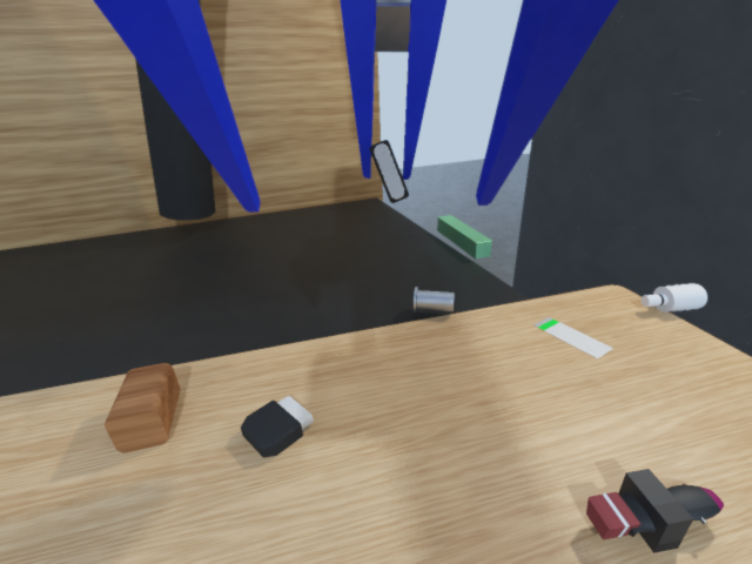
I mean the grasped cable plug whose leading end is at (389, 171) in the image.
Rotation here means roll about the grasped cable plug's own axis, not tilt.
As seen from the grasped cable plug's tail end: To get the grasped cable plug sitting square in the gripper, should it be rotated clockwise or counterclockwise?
counterclockwise

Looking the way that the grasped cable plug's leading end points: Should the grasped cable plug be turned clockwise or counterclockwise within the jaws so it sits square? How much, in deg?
24° counterclockwise
